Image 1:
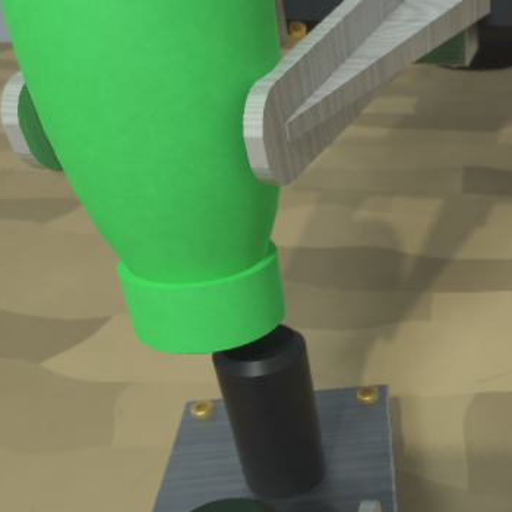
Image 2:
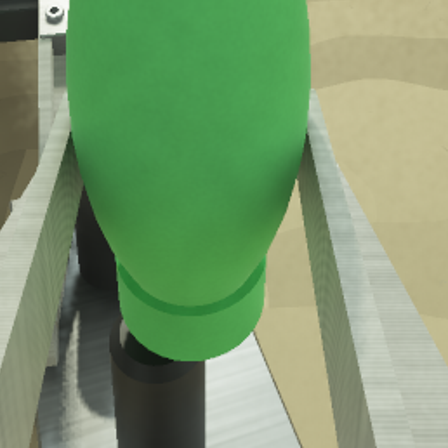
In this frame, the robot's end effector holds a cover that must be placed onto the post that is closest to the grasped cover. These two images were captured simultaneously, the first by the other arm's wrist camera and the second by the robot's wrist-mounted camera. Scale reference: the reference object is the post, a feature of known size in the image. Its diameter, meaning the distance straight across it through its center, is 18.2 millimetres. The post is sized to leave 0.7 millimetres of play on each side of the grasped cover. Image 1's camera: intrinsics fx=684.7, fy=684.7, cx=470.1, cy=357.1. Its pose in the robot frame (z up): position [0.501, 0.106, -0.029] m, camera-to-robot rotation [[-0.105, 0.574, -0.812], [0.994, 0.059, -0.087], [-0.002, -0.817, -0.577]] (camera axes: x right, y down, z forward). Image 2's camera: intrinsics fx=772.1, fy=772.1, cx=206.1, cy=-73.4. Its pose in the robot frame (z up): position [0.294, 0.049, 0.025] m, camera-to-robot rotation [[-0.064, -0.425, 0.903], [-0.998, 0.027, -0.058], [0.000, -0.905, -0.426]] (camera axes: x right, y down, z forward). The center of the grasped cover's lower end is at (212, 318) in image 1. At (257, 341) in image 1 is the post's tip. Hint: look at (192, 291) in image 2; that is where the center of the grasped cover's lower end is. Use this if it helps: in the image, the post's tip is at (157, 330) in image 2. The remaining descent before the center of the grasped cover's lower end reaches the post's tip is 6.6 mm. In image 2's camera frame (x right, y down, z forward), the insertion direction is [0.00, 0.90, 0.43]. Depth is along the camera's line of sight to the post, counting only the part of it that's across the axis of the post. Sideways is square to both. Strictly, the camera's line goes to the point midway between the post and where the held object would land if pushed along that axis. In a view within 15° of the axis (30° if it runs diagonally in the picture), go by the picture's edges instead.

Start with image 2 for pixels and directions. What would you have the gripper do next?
Swing the cover's top 4° to the far side, pivoting on its bottom. Move the cover 6.7 mm left and 2.7 mm to the near side. Then push it straight on.
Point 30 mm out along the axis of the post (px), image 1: (226, 196)
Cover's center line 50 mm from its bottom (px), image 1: (151, 28)
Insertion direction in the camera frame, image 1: [0.00, 0.82, 0.58]
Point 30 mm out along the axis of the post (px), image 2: (152, 210)
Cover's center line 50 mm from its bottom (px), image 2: (189, 85)
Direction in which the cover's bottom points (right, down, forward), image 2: [0.00, 0.87, 0.49]
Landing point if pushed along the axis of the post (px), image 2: (192, 315)
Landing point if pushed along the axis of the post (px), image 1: (219, 346)
